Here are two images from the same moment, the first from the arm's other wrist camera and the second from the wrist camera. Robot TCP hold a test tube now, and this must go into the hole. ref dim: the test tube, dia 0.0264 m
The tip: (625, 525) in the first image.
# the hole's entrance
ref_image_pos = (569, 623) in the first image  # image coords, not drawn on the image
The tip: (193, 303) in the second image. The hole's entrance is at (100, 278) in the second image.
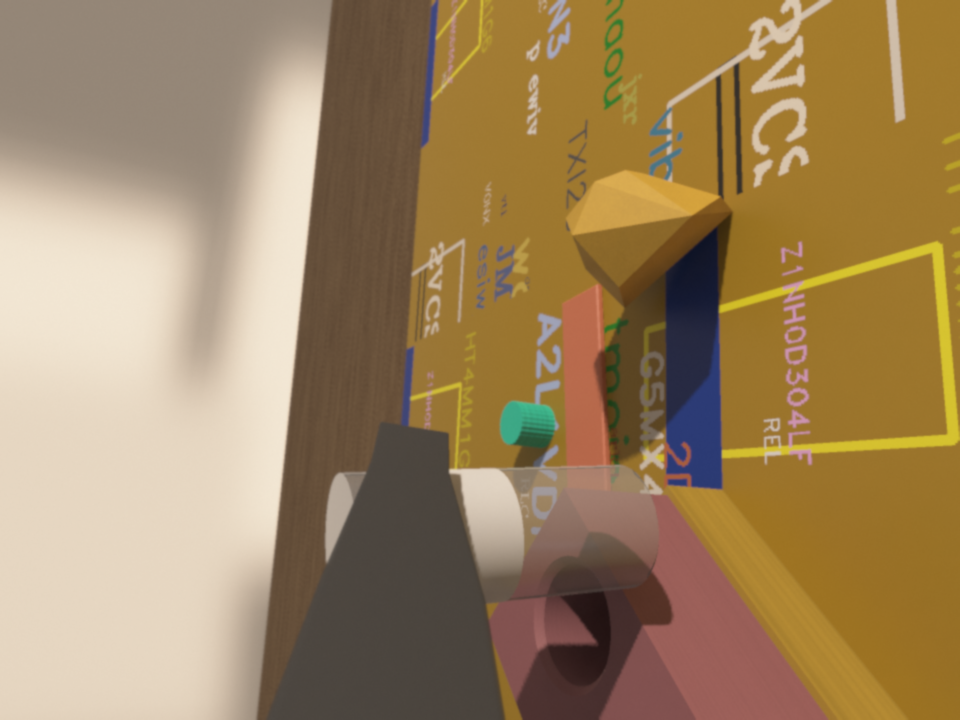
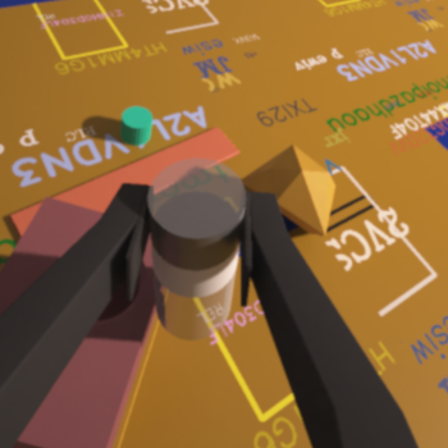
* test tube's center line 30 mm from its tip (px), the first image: (502, 533)
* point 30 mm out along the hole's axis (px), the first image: (459, 627)
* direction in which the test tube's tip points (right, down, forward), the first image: [0.92, 0.03, 0.39]
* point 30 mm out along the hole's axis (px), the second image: (102, 235)
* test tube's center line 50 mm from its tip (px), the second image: (196, 223)
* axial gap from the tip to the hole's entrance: 3 mm
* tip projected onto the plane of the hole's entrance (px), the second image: (192, 306)
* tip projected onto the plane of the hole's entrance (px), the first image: (635, 525)
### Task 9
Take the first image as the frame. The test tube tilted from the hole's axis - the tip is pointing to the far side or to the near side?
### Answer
near side
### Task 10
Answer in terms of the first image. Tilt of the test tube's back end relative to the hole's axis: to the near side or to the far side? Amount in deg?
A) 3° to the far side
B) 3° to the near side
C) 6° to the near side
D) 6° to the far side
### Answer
D
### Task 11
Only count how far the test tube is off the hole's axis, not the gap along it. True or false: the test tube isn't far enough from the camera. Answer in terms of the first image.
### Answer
True
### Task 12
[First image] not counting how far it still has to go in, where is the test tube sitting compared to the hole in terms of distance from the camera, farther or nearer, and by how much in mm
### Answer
nearer, 27 mm
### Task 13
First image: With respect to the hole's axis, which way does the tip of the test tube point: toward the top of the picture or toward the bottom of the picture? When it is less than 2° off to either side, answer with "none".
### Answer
up
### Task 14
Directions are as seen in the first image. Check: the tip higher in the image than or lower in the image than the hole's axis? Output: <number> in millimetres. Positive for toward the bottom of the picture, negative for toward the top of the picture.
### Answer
-22
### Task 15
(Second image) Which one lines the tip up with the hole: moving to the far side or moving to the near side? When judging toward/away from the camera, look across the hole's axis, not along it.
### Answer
far side
